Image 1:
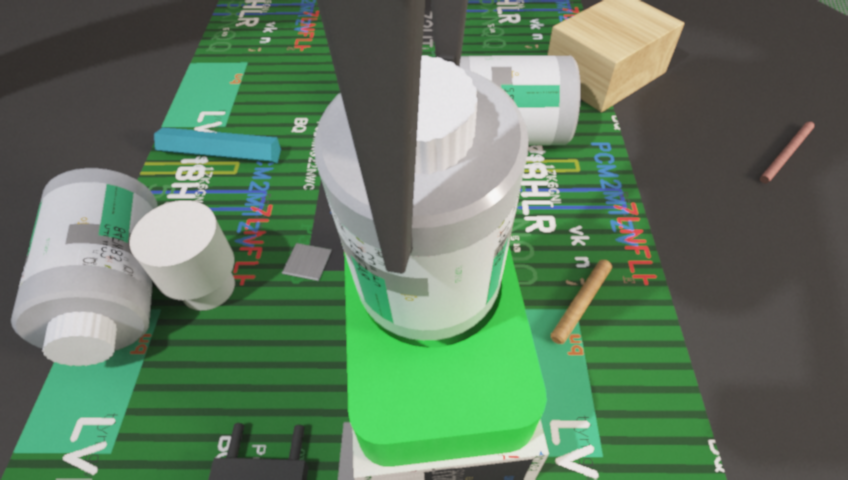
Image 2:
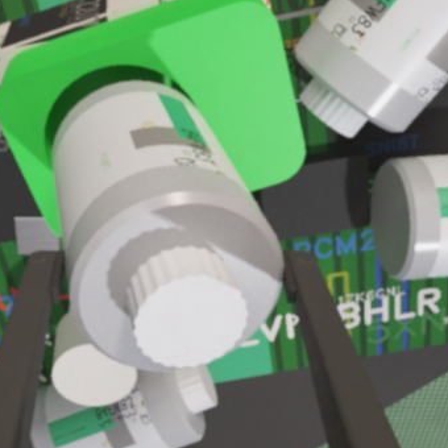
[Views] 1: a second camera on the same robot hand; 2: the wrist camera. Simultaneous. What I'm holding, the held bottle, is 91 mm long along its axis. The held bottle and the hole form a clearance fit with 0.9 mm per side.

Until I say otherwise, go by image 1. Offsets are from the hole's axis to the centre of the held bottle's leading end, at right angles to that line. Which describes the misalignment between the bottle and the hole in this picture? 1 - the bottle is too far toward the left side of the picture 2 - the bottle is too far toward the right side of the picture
1
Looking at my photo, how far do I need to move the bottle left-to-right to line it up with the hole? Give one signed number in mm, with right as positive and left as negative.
+1.1 mm
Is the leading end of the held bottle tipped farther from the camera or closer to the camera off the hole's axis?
farther
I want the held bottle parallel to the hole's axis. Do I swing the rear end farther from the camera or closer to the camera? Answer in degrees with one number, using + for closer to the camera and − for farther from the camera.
-7.2
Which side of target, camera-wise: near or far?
Near.
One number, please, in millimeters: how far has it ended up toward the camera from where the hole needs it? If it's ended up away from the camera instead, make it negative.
+2.2 mm
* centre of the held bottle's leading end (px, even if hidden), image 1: (428, 273)
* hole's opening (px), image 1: (431, 282)
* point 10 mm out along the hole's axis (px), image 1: (430, 268)
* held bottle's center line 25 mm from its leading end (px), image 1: (426, 239)
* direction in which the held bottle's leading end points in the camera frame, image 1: [0.03, 0.50, 0.87]
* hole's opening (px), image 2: (124, 142)
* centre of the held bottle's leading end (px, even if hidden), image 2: (132, 156)
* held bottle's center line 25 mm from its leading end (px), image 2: (144, 191)
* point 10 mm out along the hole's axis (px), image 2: (124, 155)
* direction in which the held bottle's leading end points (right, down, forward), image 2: [-0.17, -0.53, 0.83]
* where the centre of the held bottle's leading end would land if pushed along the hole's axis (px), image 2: (131, 143)
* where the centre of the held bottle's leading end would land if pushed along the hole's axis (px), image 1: (428, 287)
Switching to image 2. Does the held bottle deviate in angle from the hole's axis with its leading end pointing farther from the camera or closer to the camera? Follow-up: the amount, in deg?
0.8 degrees farther
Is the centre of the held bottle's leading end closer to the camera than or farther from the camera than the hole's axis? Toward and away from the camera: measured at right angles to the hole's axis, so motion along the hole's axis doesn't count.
farther
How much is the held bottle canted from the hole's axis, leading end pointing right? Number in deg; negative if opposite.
-7.2
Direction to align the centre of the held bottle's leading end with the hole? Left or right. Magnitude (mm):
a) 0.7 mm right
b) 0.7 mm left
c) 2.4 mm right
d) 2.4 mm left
d
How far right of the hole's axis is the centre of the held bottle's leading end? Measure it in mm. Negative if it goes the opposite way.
2.4
